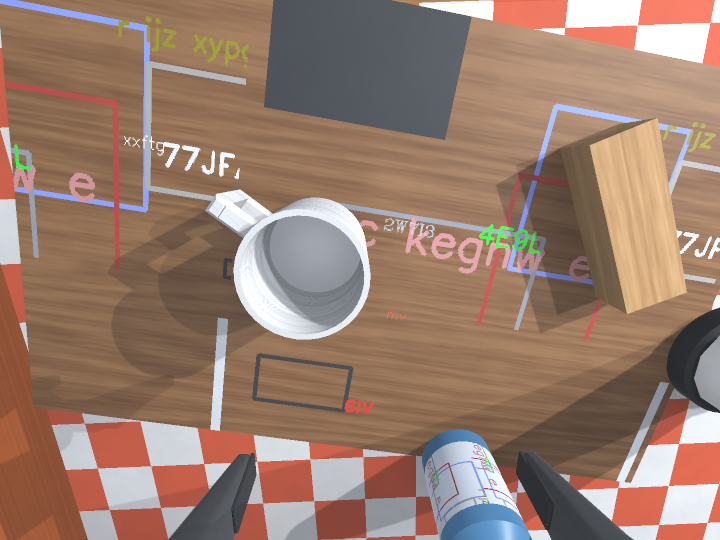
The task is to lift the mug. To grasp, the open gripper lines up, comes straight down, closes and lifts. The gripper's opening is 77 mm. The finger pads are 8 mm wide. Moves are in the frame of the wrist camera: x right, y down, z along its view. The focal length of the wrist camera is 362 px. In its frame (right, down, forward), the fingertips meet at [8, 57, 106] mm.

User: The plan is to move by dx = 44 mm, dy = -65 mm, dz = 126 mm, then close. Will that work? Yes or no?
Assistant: No

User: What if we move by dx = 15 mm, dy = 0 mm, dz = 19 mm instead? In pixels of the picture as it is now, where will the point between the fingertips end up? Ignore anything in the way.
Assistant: [425, 433]

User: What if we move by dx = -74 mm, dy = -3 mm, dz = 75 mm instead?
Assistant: [228, 377]

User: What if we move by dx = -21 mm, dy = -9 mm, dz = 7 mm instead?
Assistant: [317, 423]

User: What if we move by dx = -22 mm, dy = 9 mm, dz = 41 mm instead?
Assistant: [325, 430]

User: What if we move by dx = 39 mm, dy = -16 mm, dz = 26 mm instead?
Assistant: [488, 381]

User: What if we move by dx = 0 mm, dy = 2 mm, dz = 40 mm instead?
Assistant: [379, 415]

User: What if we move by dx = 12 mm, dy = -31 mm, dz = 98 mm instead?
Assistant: [396, 314]
